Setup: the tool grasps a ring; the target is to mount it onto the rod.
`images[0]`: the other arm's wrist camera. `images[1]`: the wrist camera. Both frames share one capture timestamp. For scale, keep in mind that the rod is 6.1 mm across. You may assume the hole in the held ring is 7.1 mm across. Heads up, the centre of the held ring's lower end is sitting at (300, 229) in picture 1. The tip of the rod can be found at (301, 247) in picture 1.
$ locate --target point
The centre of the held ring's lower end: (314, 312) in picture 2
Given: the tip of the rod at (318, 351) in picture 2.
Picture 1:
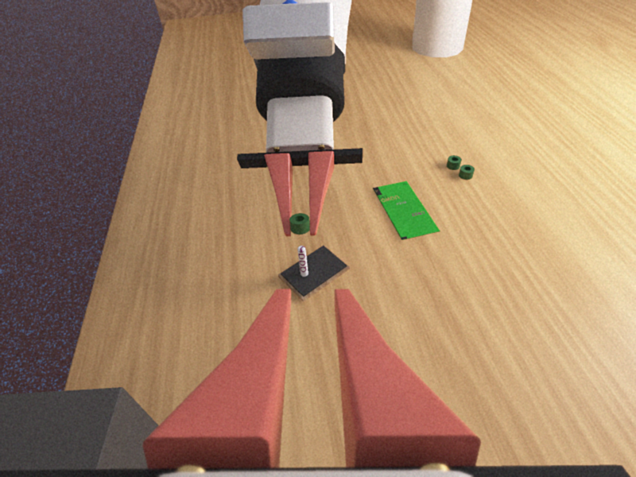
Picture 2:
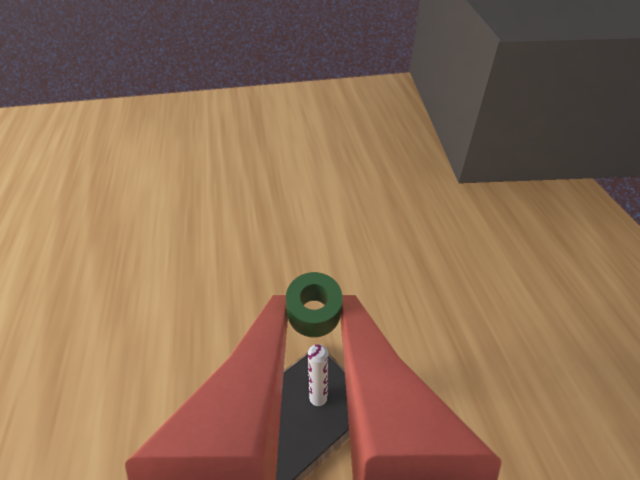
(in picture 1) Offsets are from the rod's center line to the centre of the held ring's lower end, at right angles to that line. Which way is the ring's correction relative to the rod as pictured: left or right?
Left
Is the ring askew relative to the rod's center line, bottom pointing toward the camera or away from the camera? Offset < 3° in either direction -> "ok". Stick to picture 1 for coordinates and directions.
toward
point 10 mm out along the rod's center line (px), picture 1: (300, 238)
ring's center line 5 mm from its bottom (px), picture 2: (314, 304)
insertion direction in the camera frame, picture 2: [0.00, 0.70, 0.72]
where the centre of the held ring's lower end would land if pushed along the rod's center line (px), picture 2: (314, 351)
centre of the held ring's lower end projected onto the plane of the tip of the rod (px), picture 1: (302, 247)
